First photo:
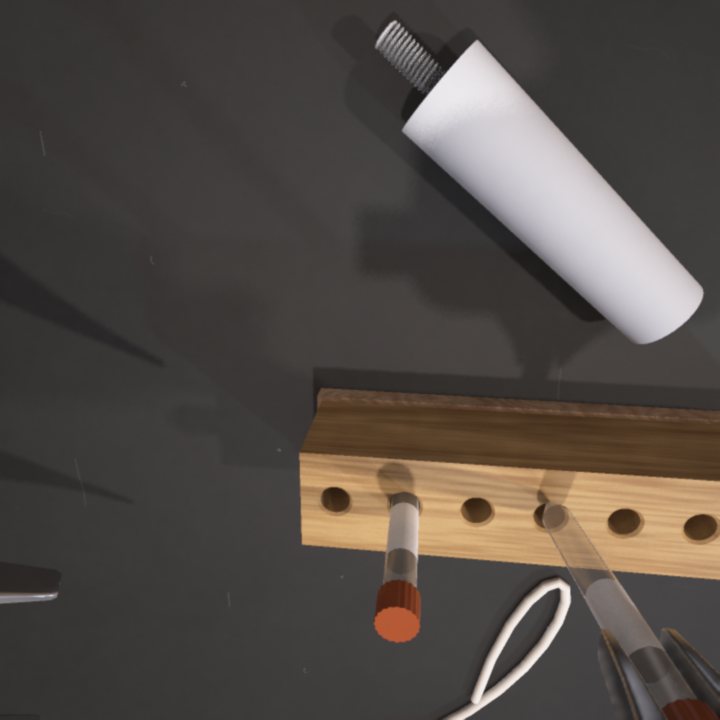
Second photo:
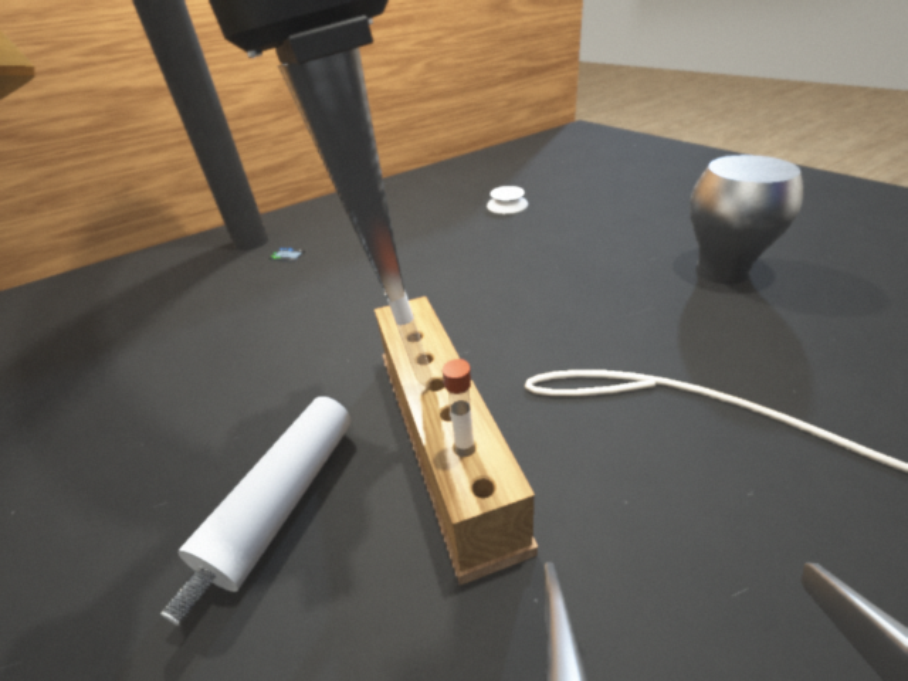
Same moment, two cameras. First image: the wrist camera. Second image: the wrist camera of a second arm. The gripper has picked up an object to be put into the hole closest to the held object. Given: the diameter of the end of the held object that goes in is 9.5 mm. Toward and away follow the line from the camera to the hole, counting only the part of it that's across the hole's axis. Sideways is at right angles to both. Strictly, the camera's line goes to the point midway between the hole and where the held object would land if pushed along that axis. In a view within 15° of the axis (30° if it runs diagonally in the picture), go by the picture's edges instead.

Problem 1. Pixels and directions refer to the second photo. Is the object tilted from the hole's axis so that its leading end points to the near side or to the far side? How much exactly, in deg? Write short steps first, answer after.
Leading end at (427, 386)
50 mm back along its center line: (402, 313)
If it were straight, that would be at (415, 313)
The difference has a component of 3.6 px to the far side
At about 1.12 px/mm, that's 3.6 / 1.12 = 3.2 mm
Its rear end leans asin(3.2 / 50) = 4° that way, so its leading end points to the near side
Answer: 4° to the near side
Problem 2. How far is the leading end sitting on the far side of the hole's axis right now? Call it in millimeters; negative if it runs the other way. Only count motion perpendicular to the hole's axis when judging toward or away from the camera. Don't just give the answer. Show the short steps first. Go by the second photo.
The second photo: leading end at (427, 386), hole at (436, 383)
The first photo: leading end at (549, 505), hole at (549, 517)
Let g be the gap along the axis, d the offset away from the second photo's camera, and s the offset to the right in the second photo
s ≈ -5.1 mm
In the second photo it looks -0.8 mm out along the axis: 0.73 g + 0.68 d + 0.01 s = -0.8
In the first photo it looks 1.2 mm across the axis (right is positive): 0.84 d - 0.54 s = 1.2
Solving: g = 0.7 mm, d = -1.8 mm
Answer: -1.8
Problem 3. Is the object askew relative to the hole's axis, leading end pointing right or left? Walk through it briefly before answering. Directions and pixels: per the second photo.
Leading end at (427, 386)
50 mm back along its center line: (402, 313)
If it were straight, that would be at (415, 313)
The difference has a component of 12.8 px left
At about 2.01 px/mm, that's 12.8 / 2.01 = 6.4 mm
Its rear end leans asin(6.4 / 50) = 7° that way, so its leading end points right
Answer: Right
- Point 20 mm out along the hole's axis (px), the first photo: (563, 558)
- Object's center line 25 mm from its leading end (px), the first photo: (575, 548)
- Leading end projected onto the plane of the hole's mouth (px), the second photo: (427, 387)
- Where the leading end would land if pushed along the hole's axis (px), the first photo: (548, 503)
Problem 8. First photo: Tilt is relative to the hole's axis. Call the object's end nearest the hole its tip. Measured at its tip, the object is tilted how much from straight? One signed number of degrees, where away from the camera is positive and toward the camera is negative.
+4°
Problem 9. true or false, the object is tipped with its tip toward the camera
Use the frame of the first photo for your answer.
false
